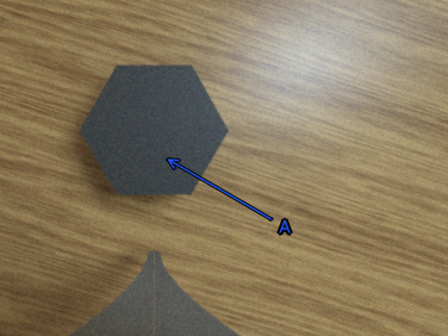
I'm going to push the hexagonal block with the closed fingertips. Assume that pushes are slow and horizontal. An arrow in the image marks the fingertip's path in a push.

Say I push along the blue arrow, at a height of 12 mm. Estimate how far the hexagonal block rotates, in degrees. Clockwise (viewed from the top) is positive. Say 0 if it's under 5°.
10
